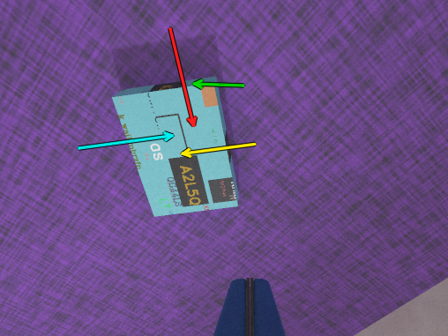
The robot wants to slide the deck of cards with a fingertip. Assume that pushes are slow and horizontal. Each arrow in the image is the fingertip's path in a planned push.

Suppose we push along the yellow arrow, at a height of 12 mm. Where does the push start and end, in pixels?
From (254, 144) to (182, 153)

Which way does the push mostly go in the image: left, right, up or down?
left

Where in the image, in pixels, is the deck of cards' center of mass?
(182, 151)

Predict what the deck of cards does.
It slides along with almost no turn.
